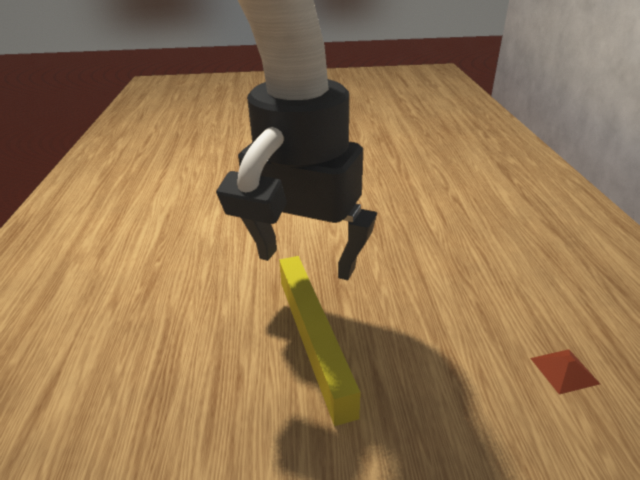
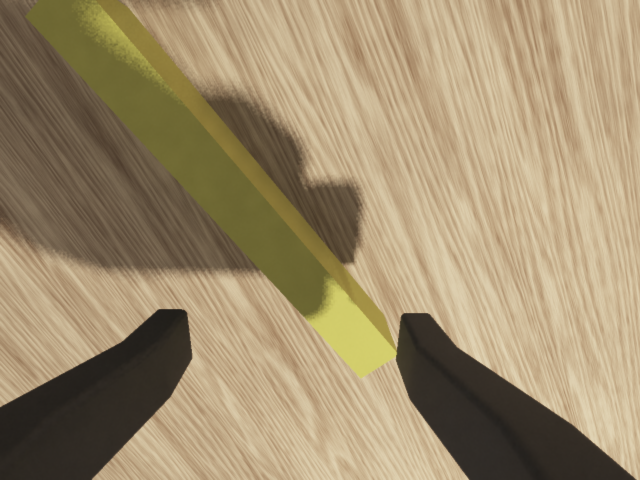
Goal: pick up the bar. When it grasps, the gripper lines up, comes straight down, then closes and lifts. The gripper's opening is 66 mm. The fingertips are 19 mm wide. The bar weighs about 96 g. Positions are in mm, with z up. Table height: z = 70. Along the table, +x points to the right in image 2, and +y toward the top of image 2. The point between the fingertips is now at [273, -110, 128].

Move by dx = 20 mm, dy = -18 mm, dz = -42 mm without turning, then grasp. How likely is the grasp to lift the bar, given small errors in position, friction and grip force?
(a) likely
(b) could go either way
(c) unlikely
a
